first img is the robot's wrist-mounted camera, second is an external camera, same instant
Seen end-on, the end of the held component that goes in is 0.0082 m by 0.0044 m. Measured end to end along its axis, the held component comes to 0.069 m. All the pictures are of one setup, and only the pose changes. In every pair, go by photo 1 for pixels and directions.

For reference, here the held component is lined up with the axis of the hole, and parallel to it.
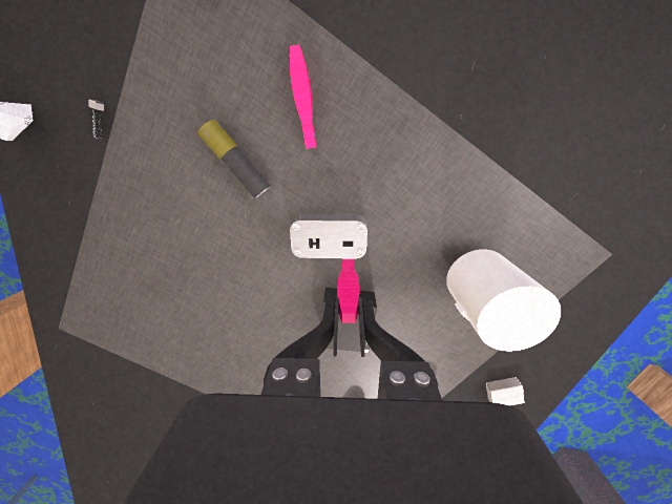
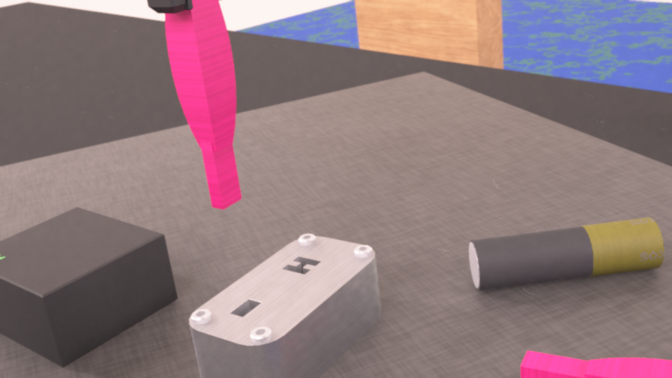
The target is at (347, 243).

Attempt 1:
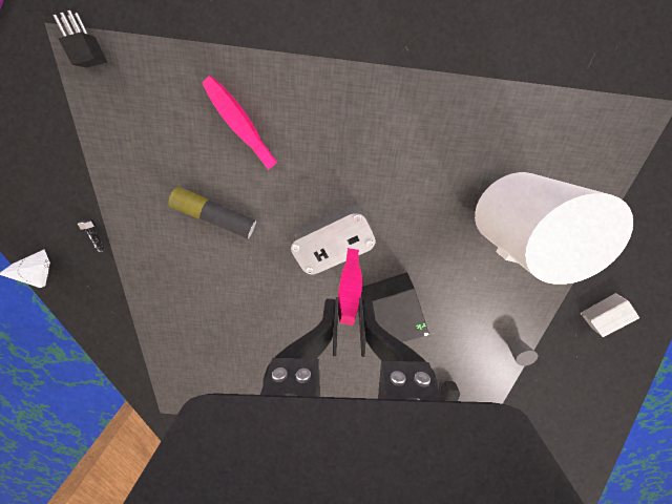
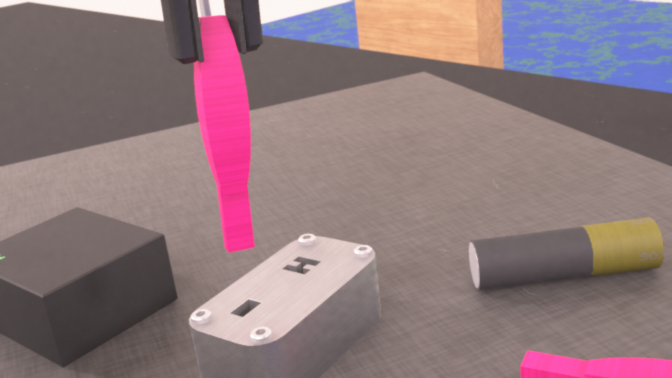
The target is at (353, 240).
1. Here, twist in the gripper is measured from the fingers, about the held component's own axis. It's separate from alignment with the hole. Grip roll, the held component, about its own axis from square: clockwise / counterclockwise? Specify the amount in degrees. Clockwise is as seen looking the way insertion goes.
7.8° clockwise
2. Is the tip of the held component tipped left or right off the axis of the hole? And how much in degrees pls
5.5° right
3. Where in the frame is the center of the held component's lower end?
(352, 251)

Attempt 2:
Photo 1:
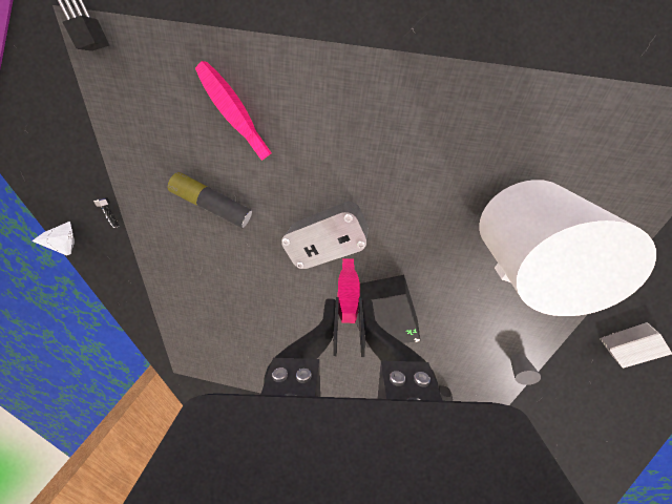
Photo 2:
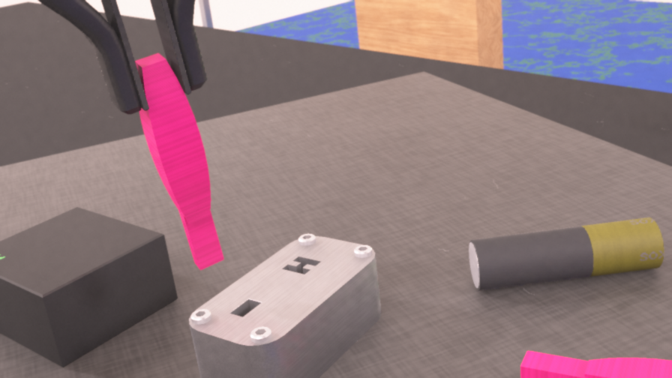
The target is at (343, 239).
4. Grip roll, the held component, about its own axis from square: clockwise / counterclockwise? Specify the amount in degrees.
1.7° clockwise
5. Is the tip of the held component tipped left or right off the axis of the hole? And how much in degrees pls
5.3° left
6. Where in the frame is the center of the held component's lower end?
(348, 261)
